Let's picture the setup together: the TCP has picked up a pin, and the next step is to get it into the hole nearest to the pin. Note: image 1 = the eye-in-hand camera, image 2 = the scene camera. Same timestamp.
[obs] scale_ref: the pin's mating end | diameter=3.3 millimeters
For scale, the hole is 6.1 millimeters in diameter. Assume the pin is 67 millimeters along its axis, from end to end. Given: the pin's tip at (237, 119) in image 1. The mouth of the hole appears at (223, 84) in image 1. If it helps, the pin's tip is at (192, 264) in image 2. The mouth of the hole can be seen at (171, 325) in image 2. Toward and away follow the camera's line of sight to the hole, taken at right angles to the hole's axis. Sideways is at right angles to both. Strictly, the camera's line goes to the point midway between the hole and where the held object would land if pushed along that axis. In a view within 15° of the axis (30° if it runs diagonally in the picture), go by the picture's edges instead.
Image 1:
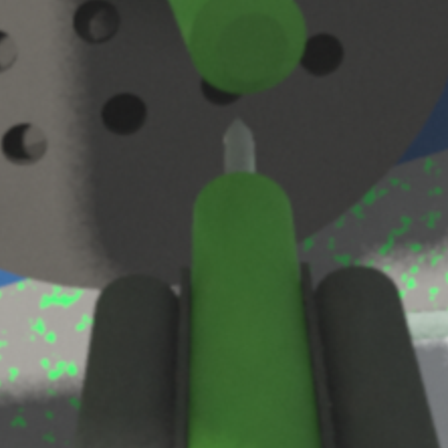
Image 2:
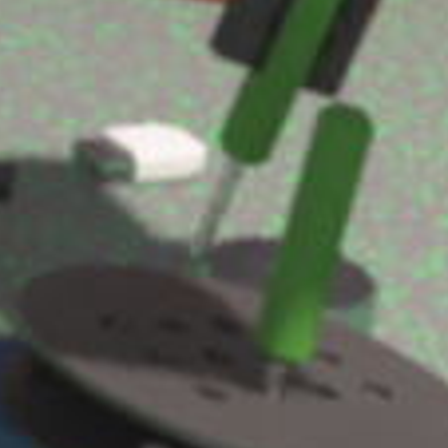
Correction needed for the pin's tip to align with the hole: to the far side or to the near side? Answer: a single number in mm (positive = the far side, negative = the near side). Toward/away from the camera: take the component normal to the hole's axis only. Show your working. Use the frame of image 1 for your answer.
Image 1: tip at (237, 119), hole at (223, 84)
Image 2: tip at (192, 264), hole at (171, 325)
Let g be the gap along the axis, d the offset away from image 1's camera, and s the offset to the right in image 1
s ≈ -0.1 mm
In image 1 it looks 4.6 mm out along the axis: 0.43 g + 0.9 d = 4.6
In image 2 it looks 11.5 mm out along the axis: 0.95 g + 0.19 d - 0.24 s = 11.5
Solving: g = 12.2 mm, d = -0.7 mm
Final answer: 0.7

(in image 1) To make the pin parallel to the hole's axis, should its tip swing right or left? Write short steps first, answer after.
Tip at (237, 119)
50 mm back along its center line: (251, 382)
If it were straight, that would be at (346, 374)
The difference has a component of 91.1 px left
At about 12.0 px/mm, that's 91.1 / 12.0 = 7.6 mm
Its rear end leans asin(7.6 / 50) = 9° that way, so its tip points right
Final answer: Left
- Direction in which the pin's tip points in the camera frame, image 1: [0.02, -0.29, 0.96]
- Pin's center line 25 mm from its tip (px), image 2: (247, 139)
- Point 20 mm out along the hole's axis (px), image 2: (200, 222)
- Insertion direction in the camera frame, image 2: [-0.26, 0.96, 0.10]
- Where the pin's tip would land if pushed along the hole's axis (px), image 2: (175, 327)
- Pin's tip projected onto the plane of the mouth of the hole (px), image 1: (220, 80)
